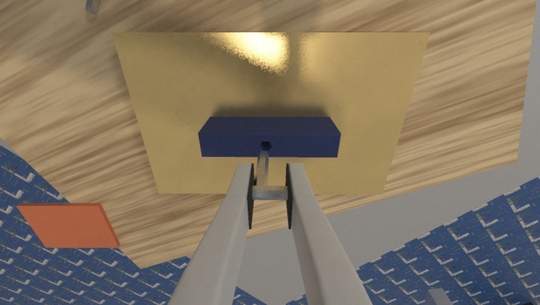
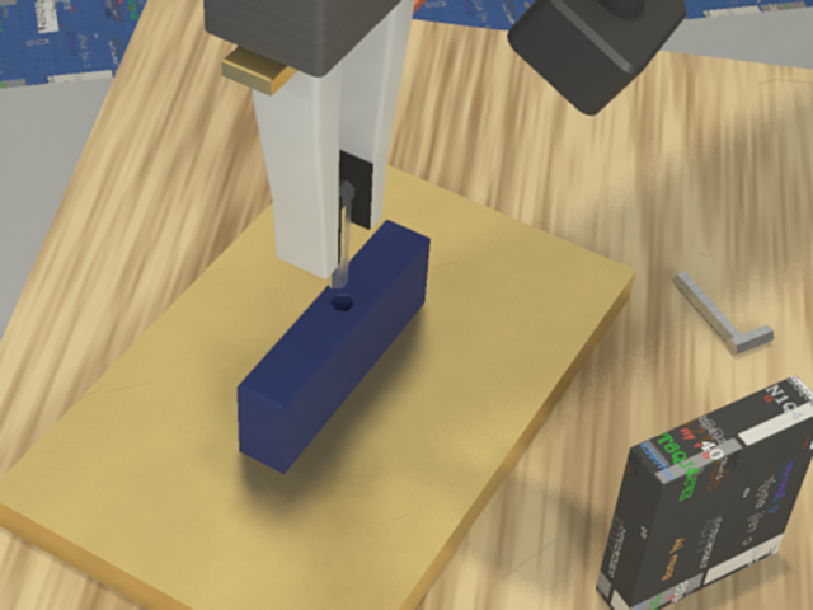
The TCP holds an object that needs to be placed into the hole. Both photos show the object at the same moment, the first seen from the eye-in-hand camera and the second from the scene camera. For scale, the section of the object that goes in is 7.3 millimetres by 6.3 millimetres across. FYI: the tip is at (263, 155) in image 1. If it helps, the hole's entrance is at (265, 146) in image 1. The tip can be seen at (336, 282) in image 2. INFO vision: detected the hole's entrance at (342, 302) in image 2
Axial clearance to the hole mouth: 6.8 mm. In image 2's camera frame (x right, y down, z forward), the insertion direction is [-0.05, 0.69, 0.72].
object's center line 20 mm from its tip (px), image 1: (261, 171)
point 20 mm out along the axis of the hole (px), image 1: (264, 161)
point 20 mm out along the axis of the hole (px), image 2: (343, 260)
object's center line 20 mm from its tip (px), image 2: (338, 239)
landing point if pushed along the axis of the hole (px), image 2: (336, 296)
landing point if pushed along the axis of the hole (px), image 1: (263, 150)
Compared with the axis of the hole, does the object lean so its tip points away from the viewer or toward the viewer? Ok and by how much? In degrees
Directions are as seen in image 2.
1 deg toward
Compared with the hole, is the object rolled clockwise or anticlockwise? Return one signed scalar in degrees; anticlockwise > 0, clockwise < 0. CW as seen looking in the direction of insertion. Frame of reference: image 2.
0
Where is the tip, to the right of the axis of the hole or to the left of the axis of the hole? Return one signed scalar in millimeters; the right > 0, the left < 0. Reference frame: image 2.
-2
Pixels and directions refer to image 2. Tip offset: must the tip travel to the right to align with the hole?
yes
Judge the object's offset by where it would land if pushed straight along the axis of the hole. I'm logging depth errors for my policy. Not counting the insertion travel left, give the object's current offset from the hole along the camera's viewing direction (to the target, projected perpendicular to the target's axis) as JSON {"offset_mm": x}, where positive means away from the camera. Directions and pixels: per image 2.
{"offset_mm": 3}
